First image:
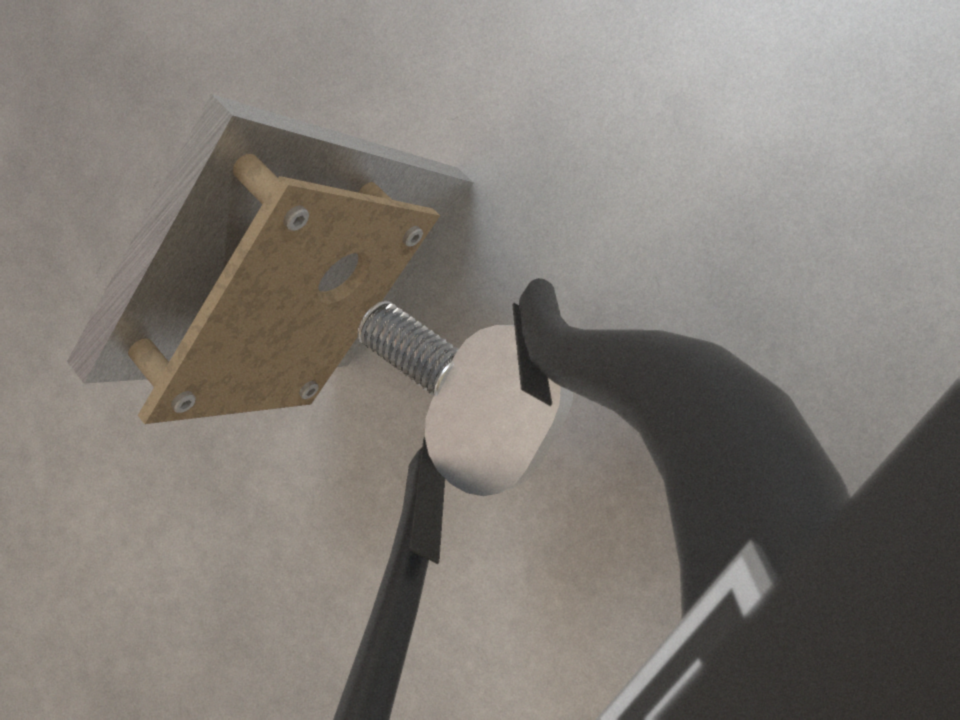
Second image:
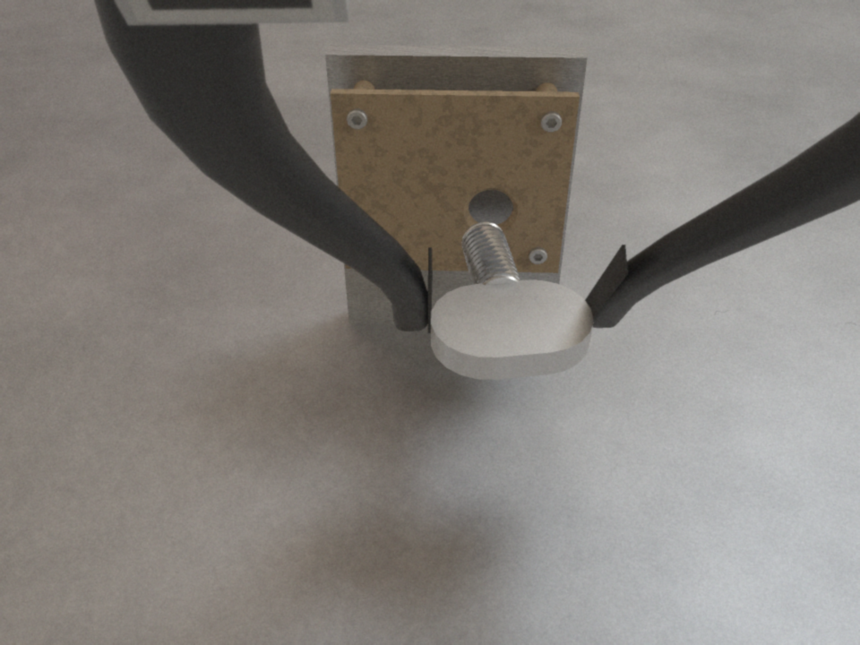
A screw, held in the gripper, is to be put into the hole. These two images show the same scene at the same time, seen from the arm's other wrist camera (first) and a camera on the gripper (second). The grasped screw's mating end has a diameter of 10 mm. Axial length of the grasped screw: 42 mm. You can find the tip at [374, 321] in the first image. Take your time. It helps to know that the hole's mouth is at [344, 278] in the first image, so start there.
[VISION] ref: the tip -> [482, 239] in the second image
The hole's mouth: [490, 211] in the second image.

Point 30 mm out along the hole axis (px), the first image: [444, 381]
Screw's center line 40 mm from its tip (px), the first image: [537, 438]
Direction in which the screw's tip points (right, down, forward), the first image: [-0.76, -0.53, 0.39]
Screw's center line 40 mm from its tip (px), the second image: [520, 359]
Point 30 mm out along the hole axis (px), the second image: [493, 288]
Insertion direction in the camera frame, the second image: [0.04, -0.64, 0.77]
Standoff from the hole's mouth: 10.7 mm
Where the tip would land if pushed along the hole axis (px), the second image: [482, 214]
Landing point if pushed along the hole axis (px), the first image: [340, 286]

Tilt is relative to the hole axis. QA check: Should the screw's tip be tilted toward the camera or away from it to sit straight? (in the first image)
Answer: The tip should be tilted 3° toward the camera.

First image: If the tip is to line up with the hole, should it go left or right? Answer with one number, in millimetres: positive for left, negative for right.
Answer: -1.5

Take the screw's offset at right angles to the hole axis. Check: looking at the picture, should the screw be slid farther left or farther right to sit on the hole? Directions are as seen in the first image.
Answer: Farther right

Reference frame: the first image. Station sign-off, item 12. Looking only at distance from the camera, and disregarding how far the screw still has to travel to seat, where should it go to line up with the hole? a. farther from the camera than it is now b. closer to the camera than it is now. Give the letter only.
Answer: b

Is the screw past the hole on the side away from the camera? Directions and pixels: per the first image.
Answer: Yes

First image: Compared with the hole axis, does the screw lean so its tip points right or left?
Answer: Left

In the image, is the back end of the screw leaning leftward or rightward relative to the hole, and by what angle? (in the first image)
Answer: Rightward, 9°

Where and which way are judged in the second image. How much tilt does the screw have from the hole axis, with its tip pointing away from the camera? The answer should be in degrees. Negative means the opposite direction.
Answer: -1
